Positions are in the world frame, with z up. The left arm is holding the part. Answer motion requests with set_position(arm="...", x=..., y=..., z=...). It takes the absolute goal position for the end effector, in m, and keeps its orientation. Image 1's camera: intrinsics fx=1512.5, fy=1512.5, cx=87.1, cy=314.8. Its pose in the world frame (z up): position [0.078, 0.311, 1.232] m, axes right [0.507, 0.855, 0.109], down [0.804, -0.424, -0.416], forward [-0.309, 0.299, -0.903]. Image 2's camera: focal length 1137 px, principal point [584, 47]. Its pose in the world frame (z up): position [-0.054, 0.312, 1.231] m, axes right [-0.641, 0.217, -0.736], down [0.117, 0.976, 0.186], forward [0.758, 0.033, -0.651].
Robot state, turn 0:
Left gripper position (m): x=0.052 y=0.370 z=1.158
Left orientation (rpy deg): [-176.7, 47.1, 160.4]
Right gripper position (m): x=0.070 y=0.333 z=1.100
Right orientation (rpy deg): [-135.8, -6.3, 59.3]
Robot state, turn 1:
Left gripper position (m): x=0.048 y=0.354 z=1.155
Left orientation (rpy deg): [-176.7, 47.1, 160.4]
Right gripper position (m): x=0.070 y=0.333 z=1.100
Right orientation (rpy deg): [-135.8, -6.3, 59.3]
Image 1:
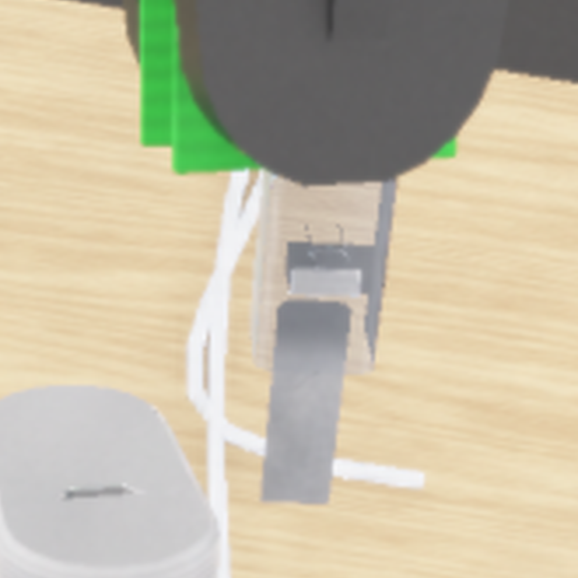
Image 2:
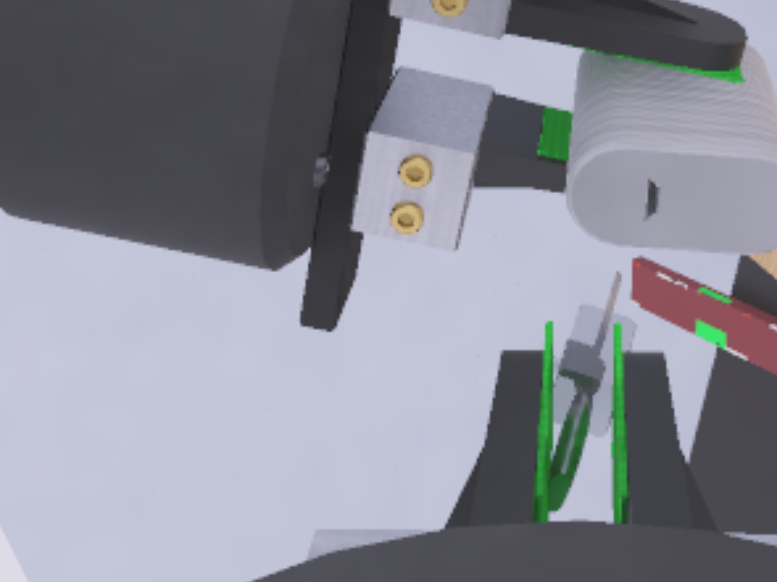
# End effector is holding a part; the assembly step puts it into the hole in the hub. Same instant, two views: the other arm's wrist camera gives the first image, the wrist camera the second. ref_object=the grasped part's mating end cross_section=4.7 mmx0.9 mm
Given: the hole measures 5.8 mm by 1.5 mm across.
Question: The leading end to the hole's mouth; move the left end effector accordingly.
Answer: set_position(arm="left", x=0.040, y=0.343, z=1.152)
